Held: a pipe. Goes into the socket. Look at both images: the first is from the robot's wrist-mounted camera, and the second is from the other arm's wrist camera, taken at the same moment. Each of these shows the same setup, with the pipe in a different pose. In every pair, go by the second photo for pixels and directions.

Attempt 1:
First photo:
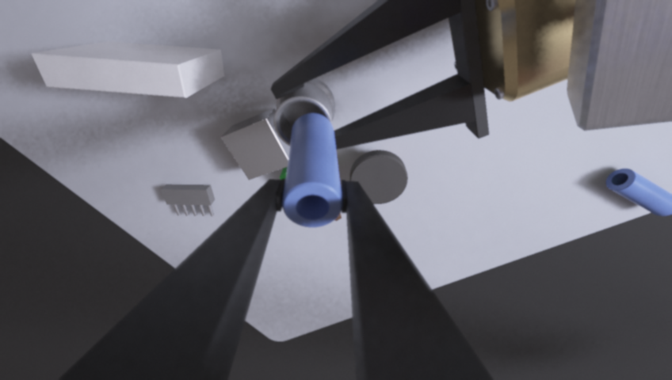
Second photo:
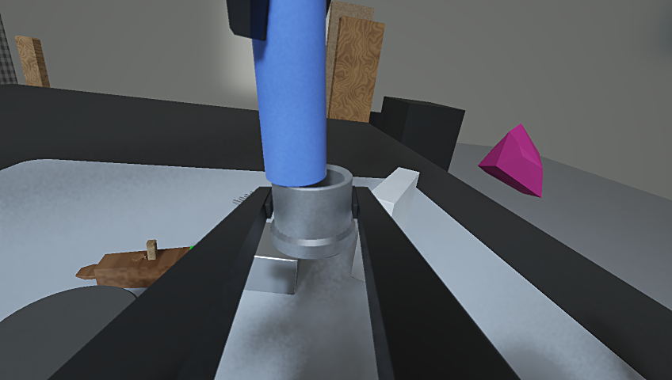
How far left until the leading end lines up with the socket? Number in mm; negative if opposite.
-5
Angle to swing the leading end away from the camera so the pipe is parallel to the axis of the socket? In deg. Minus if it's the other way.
-4
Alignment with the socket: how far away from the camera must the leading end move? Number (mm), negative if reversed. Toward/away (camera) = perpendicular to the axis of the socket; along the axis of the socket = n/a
2
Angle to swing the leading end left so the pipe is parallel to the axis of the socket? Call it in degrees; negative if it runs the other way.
0
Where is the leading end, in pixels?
(296, 173)
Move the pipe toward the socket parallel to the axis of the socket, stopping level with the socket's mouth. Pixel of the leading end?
(296, 177)

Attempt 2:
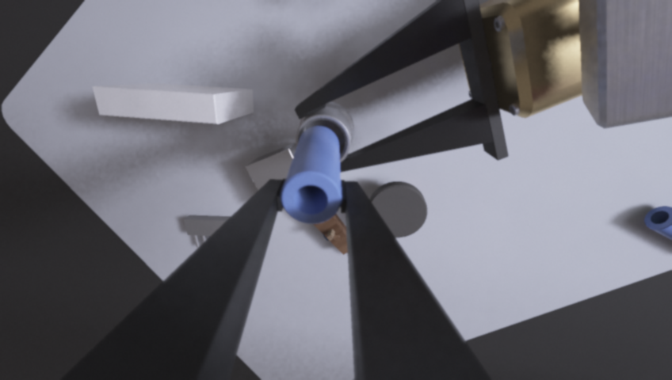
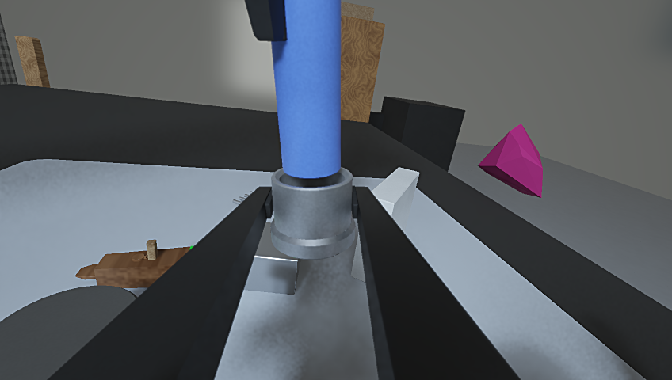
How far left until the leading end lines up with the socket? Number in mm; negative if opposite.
0
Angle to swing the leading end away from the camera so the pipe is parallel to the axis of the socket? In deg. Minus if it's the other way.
-4
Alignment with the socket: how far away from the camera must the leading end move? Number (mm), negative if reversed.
-2
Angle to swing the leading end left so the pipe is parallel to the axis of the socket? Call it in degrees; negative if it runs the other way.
1
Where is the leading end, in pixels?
(312, 166)
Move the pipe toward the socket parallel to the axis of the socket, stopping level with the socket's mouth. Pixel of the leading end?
(312, 172)
